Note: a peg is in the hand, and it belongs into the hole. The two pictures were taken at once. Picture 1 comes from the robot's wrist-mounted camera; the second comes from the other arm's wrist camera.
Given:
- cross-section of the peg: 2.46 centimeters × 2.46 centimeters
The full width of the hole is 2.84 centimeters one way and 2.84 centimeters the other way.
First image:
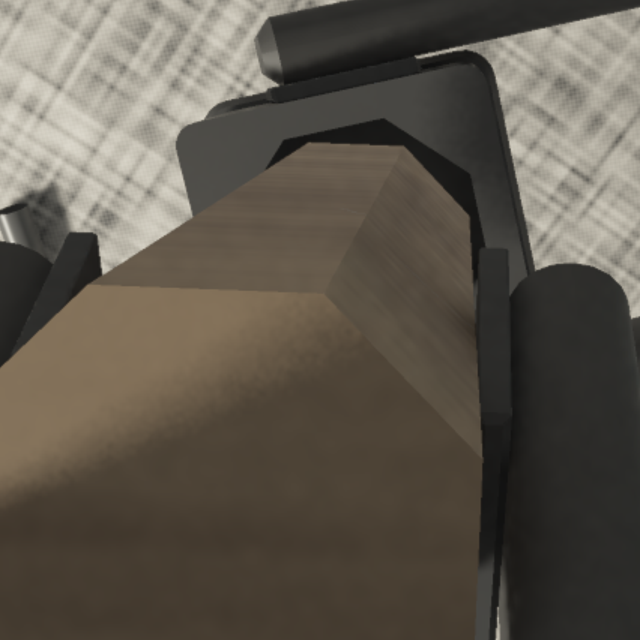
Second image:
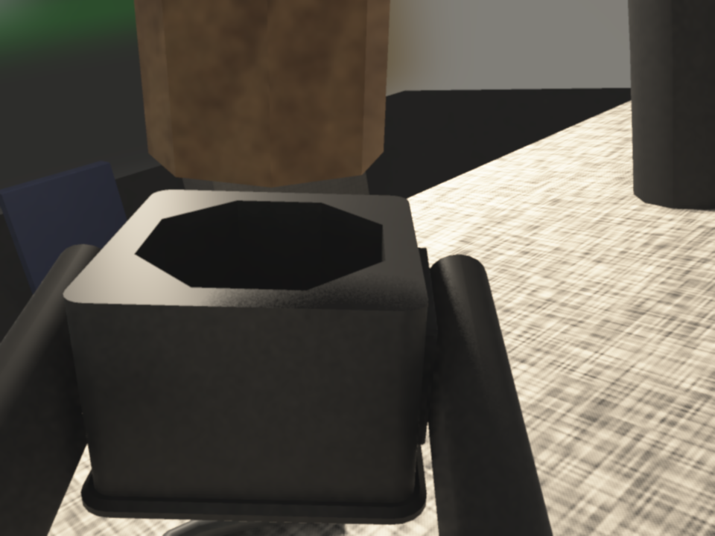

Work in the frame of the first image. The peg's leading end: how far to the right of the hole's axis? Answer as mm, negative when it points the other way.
-0.1
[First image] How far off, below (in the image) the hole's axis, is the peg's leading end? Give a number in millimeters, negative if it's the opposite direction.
-0.5
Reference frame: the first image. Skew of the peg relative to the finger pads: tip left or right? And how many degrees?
0 degrees
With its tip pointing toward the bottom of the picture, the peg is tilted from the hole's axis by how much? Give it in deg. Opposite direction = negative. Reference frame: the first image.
0
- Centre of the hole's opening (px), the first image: (361, 248)
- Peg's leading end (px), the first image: (353, 258)
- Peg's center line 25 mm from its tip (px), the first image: (333, 299)
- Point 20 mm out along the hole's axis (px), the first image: (347, 277)
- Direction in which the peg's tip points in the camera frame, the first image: [0.00, -0.18, 0.98]
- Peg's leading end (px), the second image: (268, 152)
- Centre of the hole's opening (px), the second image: (266, 238)
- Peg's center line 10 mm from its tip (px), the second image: (266, 62)
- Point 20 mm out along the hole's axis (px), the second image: (261, 67)
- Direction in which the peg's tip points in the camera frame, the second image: [-0.03, 0.91, 0.41]
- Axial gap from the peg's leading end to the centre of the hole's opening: 10.6 mm
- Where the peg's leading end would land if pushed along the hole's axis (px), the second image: (270, 238)
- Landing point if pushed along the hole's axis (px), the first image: (360, 244)
